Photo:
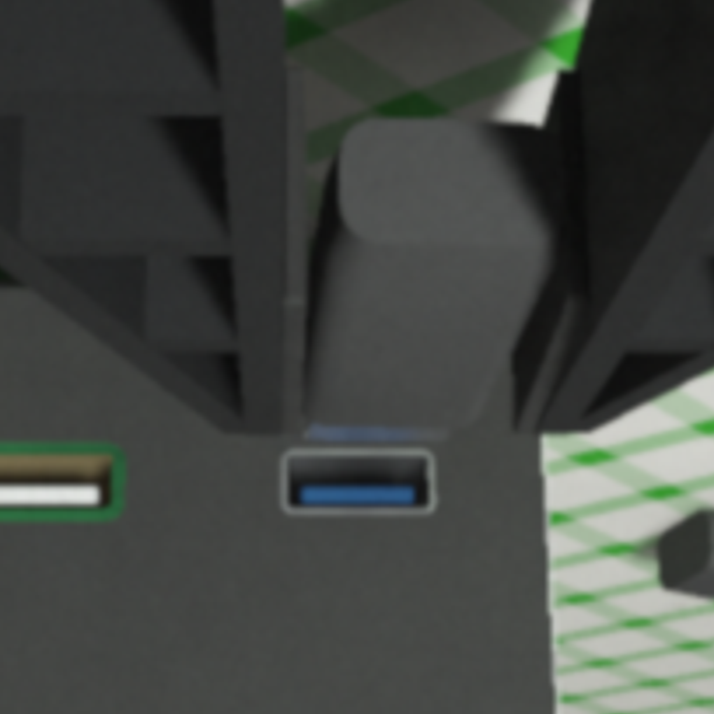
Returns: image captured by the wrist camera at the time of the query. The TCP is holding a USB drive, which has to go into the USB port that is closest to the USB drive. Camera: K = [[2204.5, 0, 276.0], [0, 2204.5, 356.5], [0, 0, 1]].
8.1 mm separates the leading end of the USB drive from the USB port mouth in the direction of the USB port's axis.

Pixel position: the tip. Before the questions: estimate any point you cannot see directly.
(375, 415)
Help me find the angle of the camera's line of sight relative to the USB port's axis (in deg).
19.6°
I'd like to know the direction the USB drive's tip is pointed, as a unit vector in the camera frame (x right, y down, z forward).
[-0.05, 0.29, 0.95]
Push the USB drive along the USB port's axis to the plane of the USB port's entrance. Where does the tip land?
(371, 449)
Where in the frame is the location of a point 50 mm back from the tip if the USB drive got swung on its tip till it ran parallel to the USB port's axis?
(408, 131)
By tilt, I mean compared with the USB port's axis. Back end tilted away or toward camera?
toward
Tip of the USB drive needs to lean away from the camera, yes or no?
No
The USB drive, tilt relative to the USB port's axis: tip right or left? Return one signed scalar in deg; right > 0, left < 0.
-3.2
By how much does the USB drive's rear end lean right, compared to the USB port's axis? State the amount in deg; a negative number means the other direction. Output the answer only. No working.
3.2
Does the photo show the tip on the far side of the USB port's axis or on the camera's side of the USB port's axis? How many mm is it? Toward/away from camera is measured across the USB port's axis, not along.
Far side, 3.2 mm
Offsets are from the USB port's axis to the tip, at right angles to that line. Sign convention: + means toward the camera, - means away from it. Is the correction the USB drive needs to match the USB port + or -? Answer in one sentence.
The correction is +.
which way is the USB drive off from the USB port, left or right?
right
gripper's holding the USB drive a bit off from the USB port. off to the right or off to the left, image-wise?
to the right
